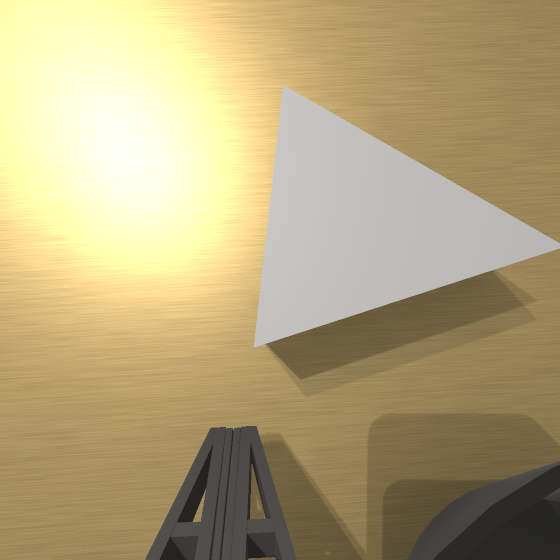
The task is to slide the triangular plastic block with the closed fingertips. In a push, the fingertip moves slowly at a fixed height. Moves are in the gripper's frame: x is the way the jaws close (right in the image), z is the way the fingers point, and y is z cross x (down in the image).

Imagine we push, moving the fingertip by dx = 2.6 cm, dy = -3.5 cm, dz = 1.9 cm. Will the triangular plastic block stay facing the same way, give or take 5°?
No.

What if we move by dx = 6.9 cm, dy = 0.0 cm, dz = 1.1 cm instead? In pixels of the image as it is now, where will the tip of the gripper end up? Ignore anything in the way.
(466, 399)

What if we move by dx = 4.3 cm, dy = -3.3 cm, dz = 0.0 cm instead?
(410, 328)

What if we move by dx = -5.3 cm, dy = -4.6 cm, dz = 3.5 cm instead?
(55, 236)
